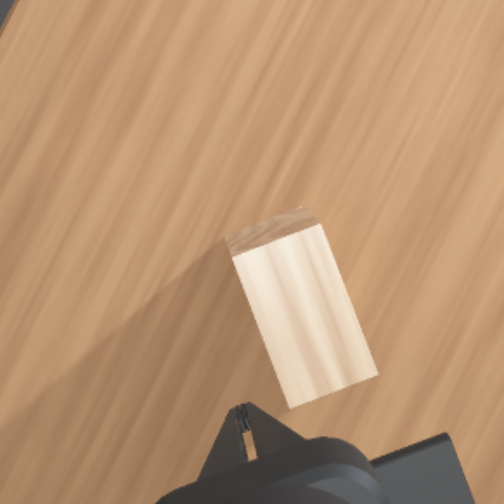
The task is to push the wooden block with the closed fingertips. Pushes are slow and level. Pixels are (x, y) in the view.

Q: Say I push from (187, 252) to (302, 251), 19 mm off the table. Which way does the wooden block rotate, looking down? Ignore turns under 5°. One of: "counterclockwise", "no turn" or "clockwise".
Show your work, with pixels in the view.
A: In the view, it goes mostly right.
The center of mass is at (297, 301). Projected to the push's height, it's at (295, 297).
The push's line passes above the center of mass.
Pushing right, above the center of mass, turns it clockwise.
Answer: clockwise
